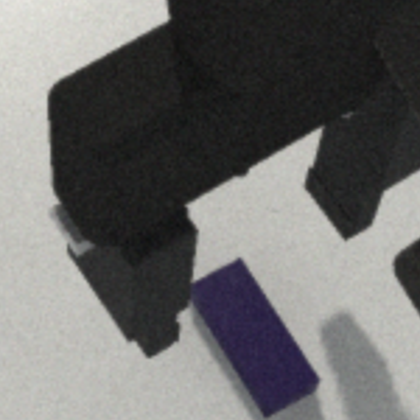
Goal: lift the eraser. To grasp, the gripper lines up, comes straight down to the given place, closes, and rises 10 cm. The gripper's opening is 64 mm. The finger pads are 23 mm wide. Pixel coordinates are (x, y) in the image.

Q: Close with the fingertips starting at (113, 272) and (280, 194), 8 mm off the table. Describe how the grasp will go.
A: The fingers miss it, and close on air.
